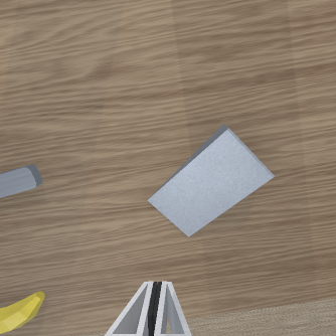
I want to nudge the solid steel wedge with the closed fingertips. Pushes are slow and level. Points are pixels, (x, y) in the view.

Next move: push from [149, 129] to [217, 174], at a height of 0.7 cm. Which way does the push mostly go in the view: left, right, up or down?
right

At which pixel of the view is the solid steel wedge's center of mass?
[217, 176]

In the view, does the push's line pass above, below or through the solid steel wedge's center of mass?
Through it

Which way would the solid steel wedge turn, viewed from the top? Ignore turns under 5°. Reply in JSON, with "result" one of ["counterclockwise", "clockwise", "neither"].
{"result": "neither"}
